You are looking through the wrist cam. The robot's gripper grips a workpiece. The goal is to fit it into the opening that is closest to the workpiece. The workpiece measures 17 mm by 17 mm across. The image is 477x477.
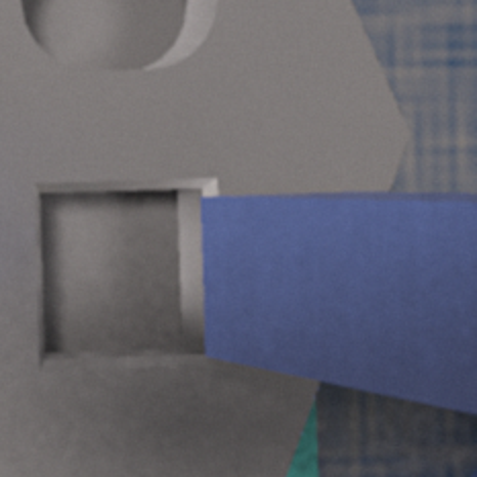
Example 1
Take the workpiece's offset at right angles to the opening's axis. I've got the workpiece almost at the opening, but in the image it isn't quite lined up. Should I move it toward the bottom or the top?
bottom
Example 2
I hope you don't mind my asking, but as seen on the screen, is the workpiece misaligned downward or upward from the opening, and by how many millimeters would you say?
Upward, 2 mm
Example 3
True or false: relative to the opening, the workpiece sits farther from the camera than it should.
True
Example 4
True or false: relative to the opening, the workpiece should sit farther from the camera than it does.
False
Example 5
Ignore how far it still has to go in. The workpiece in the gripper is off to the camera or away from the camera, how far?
Away from the camera, 1 mm.
